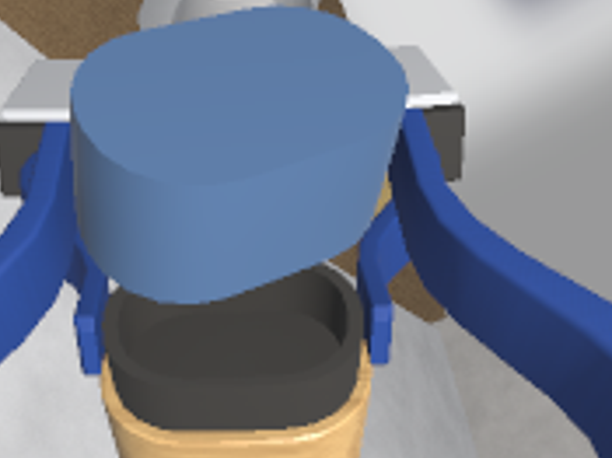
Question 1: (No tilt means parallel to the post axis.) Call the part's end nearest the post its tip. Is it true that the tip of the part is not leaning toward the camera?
Yes
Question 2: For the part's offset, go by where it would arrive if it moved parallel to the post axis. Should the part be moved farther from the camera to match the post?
No
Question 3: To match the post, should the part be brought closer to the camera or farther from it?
Closer
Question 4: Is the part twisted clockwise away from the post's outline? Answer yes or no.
No
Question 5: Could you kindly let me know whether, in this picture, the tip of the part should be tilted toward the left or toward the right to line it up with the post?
The tip should be tilted toward the right.
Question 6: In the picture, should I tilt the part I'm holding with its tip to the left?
No
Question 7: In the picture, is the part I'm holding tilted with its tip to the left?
Yes
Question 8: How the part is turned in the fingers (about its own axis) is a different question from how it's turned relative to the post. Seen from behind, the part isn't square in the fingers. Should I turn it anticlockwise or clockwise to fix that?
clockwise
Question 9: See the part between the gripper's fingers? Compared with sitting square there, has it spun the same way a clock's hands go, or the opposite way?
It has spun the opposite way to a clock's hands, by 26°.
